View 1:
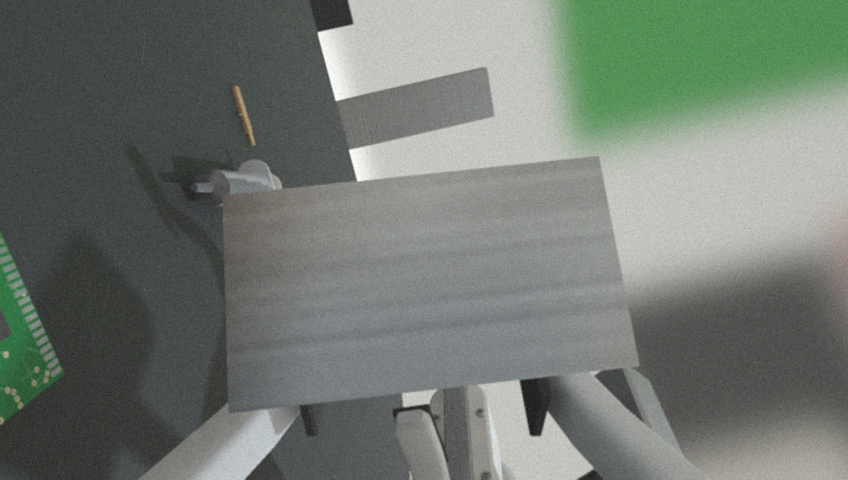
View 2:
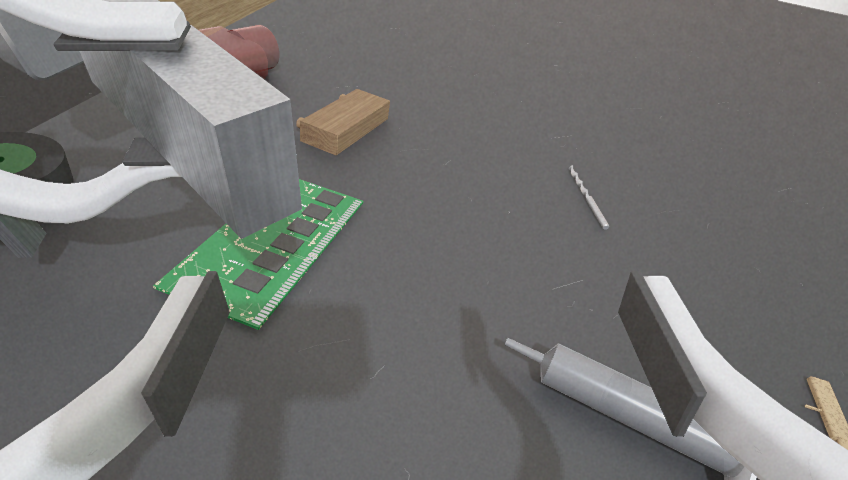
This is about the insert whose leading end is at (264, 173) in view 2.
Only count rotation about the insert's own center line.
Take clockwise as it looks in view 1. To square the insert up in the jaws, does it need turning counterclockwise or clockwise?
Clockwise
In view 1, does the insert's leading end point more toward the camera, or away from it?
Away
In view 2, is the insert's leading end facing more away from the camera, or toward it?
Toward
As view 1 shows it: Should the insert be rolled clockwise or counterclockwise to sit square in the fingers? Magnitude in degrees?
6° clockwise
